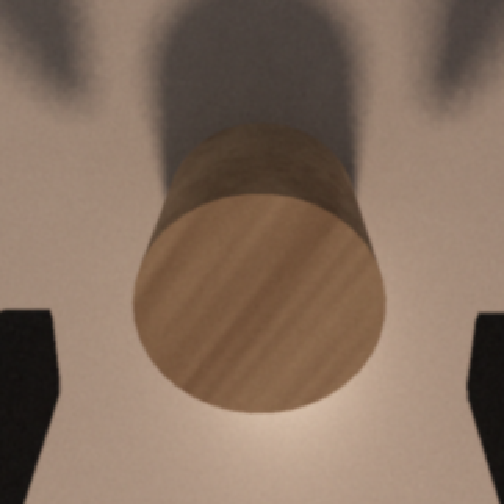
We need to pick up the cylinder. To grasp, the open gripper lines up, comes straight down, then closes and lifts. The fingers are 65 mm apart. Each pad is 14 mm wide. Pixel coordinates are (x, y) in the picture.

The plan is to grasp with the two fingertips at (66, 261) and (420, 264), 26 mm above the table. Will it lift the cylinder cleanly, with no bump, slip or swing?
Yes.
